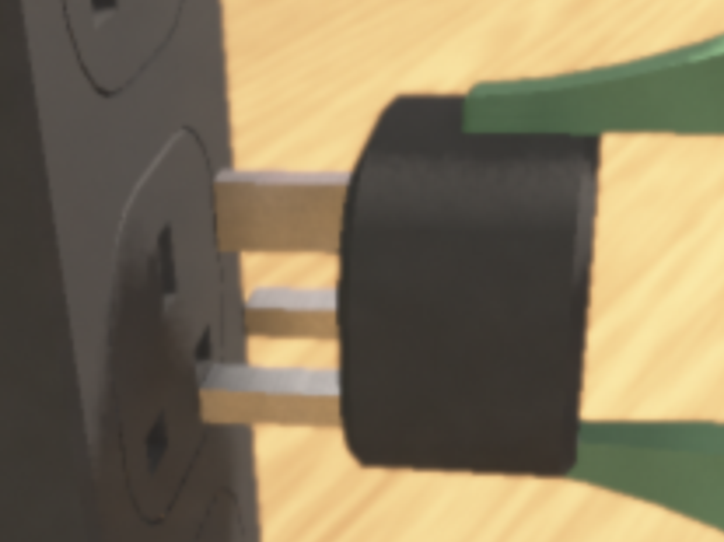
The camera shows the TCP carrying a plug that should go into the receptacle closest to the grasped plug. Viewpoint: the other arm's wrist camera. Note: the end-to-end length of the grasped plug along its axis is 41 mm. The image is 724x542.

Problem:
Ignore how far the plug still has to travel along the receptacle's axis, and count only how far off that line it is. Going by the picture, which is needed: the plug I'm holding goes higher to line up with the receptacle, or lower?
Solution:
lower

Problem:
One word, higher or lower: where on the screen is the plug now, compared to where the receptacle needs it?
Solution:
higher

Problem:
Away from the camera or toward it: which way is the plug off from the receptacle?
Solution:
toward

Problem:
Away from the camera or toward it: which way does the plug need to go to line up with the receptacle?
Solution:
away
